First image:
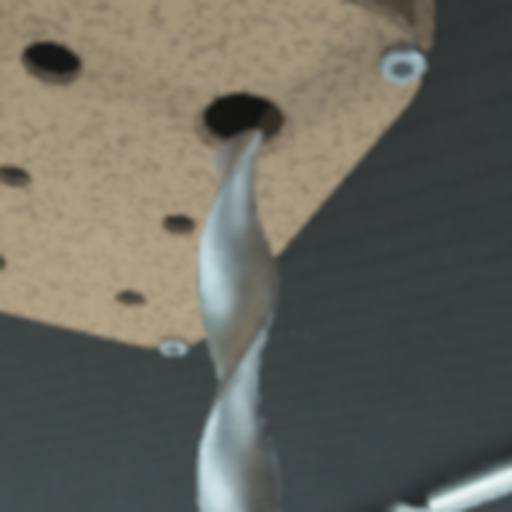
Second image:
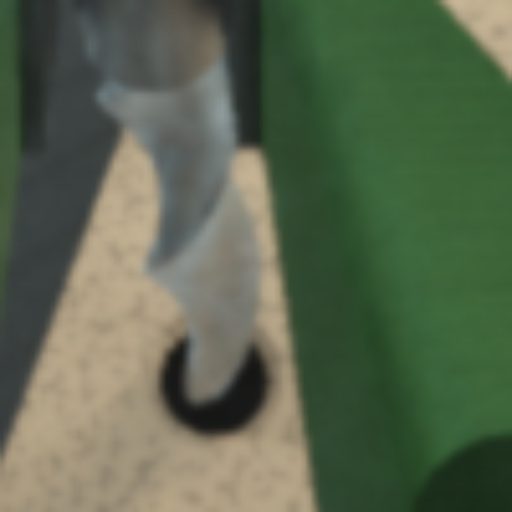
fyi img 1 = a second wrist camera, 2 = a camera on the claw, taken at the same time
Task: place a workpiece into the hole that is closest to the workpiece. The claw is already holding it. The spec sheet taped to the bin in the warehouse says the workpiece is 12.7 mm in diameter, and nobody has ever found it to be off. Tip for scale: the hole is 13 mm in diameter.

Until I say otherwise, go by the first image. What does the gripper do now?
Tilt the workpiece's back end 5° to the left and 4° nearer to the camera, pivoting on its leading end. Move the workpiece 0.6 mm to the right and 1.4 mm nearer to the camera. Then push it straight in.
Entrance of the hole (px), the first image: [242, 126]
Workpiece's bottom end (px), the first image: [236, 151]
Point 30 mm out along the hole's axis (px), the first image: [227, 302]
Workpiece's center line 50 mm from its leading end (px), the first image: [239, 462]
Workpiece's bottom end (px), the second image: [219, 352]
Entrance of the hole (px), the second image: [214, 376]
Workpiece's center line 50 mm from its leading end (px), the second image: [172, 113]
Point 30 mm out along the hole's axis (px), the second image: [214, 268]
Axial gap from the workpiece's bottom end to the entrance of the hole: 3.4 mm
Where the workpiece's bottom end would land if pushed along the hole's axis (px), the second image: [218, 363]
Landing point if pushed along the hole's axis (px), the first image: [238, 132]
